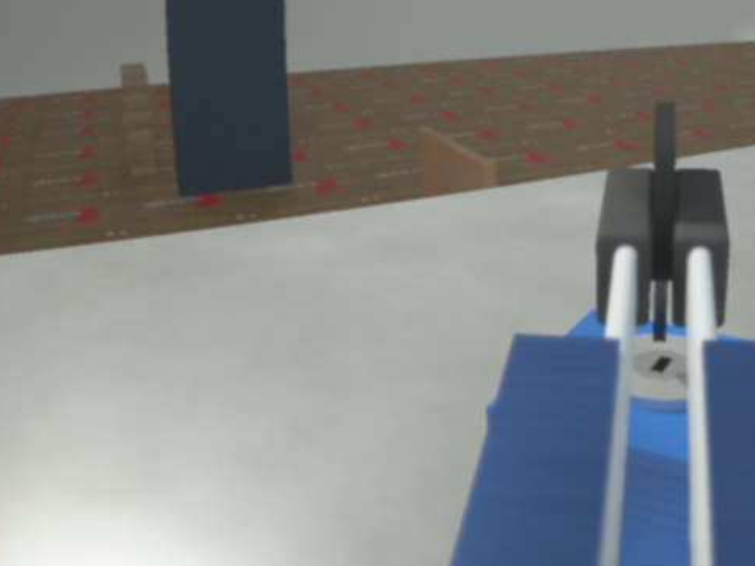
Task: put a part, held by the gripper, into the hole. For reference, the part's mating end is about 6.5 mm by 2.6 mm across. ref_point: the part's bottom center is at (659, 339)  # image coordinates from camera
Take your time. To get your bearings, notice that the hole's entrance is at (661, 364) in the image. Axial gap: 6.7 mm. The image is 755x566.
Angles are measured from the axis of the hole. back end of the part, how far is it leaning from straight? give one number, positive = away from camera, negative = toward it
-8°
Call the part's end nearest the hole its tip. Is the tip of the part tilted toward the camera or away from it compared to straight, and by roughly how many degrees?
Away from the camera, 8°
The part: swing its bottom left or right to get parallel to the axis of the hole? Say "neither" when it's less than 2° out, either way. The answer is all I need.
neither
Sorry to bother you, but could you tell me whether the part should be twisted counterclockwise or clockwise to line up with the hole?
Clockwise
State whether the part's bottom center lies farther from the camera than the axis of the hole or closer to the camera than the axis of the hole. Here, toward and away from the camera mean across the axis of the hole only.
closer
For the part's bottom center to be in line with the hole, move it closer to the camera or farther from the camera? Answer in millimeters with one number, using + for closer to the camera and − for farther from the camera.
-1.8
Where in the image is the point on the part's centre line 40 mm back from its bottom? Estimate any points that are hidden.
(664, 151)
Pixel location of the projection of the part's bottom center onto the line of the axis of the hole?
(663, 335)
